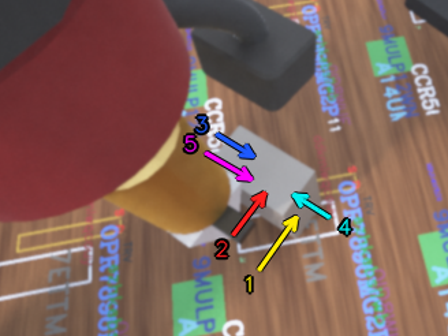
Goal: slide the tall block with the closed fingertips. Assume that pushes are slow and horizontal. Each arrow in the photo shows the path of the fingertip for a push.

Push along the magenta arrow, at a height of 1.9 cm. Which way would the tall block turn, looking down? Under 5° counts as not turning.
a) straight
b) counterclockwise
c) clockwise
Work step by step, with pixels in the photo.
The push goes from (206, 153) to (250, 178).
In the photo, it goes mostly right.
The center of mass is at (270, 186). Projected to the push's height, it's at (273, 192).
The push's line passes through the center of mass.
Pushing right, through the center of mass, slides it with almost no turn.
Answer: a
